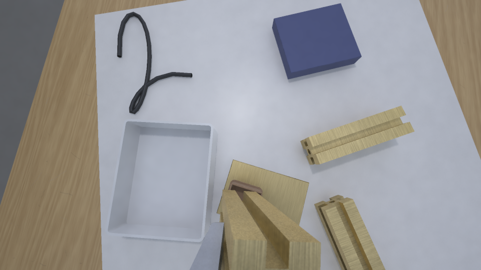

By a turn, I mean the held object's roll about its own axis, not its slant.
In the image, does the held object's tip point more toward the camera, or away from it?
away
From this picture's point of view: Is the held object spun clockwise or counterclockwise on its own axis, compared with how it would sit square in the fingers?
clockwise
